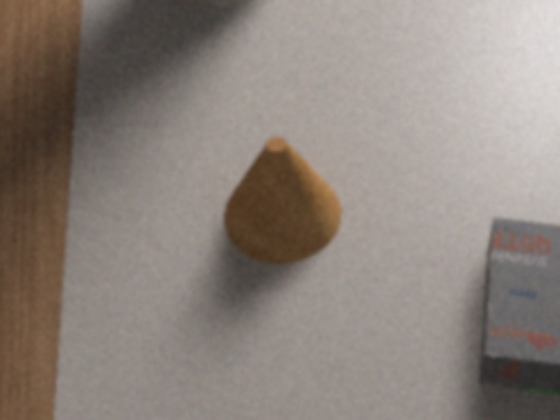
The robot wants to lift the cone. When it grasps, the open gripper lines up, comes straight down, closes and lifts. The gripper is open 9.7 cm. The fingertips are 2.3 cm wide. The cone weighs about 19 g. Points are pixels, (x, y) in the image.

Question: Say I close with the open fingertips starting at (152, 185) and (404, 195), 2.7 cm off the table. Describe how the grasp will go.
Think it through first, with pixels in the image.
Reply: Way in: clear.
The fingers overlap it by 1.8 cm from their tips.
Width at the pads: 2.3 cm
Once gripped, the pads press on it about 25° from head-on.
Weight: about 19 g
Center of mass: (280, 195), 0.3 cm horizontally from the middle of where it's gripped
The pads can hold that.
Answer: It's held firmly, and lifts cleanly.
